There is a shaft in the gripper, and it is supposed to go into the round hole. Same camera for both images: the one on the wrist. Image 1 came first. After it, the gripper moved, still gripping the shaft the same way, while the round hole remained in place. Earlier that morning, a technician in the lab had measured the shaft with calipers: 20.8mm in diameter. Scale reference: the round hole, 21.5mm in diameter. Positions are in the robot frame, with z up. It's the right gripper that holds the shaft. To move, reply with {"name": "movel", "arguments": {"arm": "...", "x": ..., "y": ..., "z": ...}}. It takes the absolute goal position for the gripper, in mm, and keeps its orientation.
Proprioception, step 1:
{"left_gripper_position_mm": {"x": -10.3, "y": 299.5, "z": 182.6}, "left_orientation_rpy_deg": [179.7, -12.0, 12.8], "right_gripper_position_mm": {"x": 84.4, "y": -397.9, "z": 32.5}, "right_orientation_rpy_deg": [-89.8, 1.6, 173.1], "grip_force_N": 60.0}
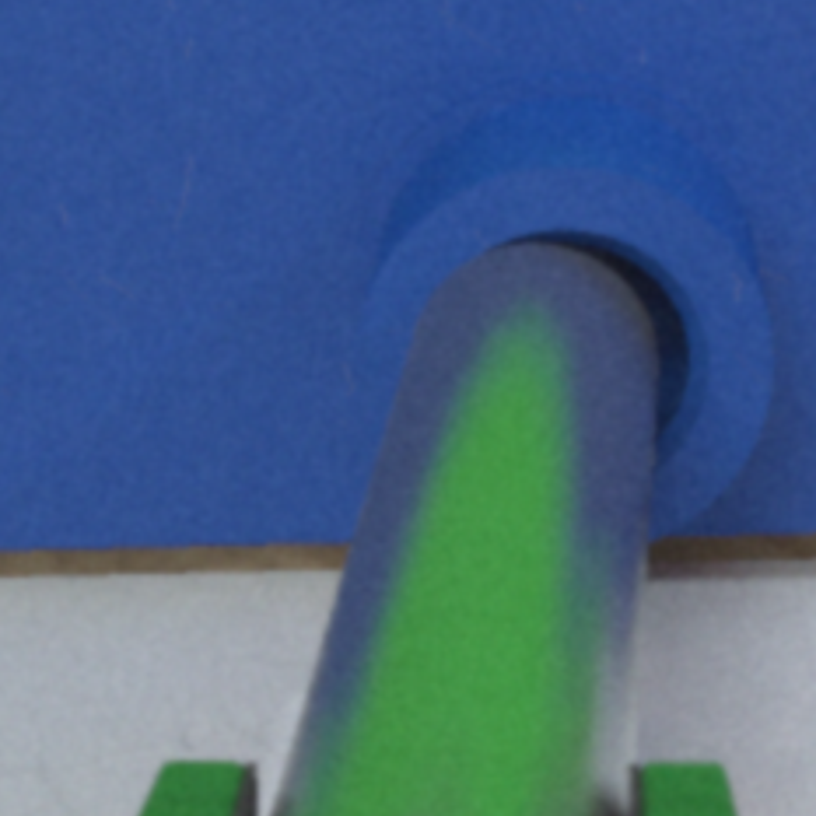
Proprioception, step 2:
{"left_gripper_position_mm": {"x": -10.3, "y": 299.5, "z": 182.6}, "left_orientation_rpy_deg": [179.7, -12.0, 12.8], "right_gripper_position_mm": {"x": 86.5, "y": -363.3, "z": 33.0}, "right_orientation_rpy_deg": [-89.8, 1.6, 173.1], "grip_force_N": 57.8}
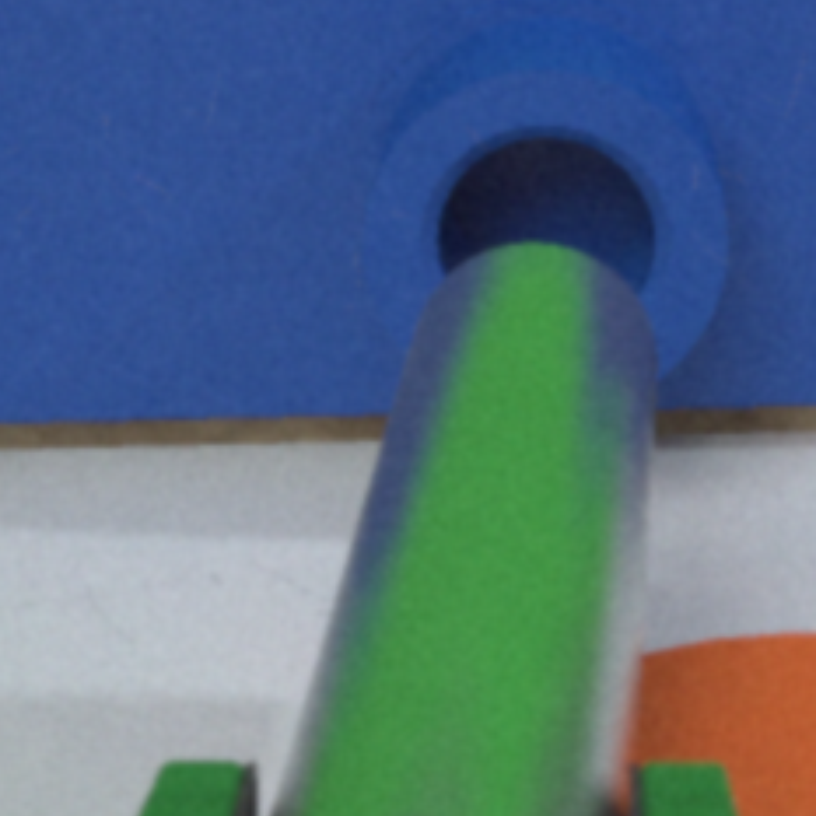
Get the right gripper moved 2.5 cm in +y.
{"name": "movel", "arguments": {"arm": "right", "x": 86.5, "y": -338.3, "z": 33.0}}
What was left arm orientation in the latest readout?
[179.7, -12.0, 12.8]
